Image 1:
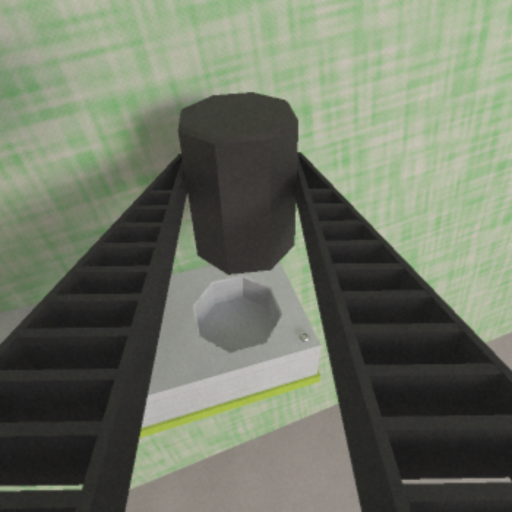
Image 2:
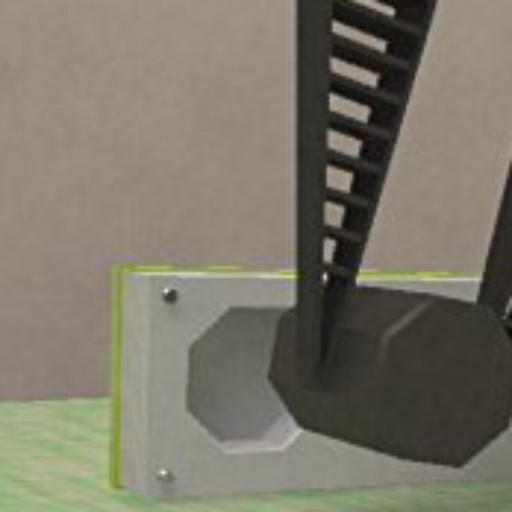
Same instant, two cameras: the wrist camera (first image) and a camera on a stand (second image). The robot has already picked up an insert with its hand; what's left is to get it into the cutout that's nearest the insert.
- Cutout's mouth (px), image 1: (236, 310)
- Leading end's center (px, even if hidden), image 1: (244, 238)
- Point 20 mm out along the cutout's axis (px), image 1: (235, 281)
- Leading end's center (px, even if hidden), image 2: (337, 358)
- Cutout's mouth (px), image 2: (256, 379)
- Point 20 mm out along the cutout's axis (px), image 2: (286, 387)
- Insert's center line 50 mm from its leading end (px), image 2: (443, 381)
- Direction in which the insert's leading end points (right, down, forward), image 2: [-0.53, -0.11, 0.84]
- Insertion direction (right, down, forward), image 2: [-0.51, -0.11, 0.86]
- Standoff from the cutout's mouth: 54.9 mm
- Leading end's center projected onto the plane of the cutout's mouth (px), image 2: (250, 339)
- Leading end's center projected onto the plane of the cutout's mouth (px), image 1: (247, 328)
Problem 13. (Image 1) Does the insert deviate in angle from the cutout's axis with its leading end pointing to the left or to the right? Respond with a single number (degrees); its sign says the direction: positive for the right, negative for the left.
1
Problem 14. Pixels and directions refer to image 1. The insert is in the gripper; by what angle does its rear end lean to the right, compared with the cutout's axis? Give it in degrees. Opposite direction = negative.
-1
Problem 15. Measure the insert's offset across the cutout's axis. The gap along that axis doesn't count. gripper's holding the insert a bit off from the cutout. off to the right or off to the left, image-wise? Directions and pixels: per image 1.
to the right
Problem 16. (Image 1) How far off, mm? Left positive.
-4.6 mm
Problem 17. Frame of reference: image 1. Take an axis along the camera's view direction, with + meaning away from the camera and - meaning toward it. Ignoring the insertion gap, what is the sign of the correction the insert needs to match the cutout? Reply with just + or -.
+
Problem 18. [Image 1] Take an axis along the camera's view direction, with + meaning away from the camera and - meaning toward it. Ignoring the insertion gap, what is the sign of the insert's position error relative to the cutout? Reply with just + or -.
-
